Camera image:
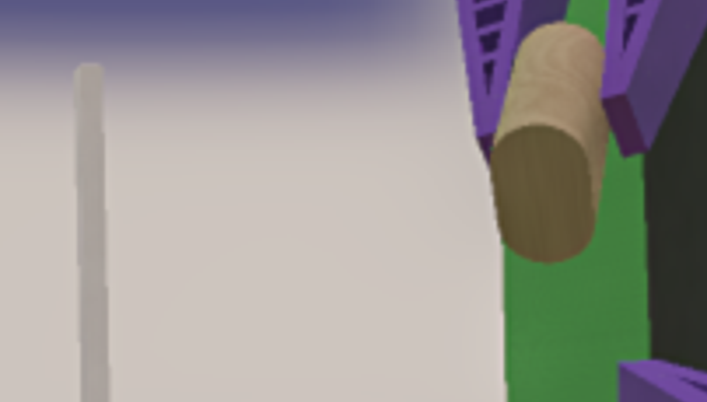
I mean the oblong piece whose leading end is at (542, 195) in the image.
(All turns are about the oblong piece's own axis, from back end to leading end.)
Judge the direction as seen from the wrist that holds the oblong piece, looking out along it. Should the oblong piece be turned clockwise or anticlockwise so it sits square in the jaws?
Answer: clockwise
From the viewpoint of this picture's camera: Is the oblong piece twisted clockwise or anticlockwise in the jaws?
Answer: clockwise
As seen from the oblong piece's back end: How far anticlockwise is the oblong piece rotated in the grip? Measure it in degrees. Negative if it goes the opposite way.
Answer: +14
